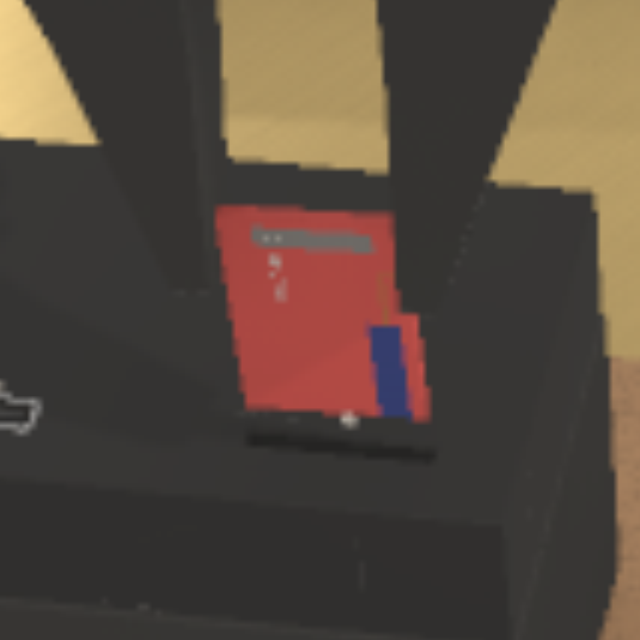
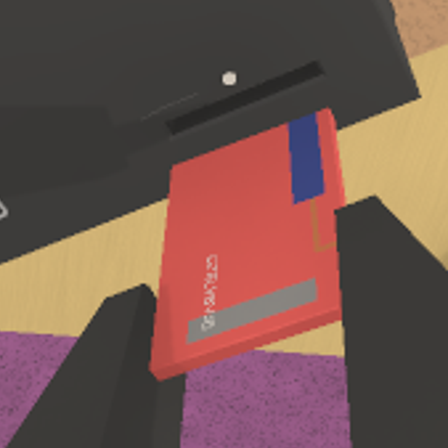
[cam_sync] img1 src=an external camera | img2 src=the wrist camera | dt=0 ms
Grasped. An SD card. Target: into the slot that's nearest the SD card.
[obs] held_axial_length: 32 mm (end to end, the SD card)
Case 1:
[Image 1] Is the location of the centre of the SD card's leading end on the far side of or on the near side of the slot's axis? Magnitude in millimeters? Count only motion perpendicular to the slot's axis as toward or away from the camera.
near side, 2 mm

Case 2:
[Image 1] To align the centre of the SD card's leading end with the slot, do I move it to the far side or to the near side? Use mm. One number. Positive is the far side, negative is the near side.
2
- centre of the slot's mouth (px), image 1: (341, 445)
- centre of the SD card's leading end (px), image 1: (337, 408)
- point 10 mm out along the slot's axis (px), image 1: (335, 387)
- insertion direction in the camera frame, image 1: [-0.02, 0.69, 0.72]
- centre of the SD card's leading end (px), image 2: (252, 141)
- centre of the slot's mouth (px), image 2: (243, 101)
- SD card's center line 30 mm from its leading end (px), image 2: (253, 327)
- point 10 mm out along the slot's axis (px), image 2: (245, 147)
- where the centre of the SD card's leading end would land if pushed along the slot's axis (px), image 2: (250, 107)
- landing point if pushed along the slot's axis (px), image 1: (342, 452)
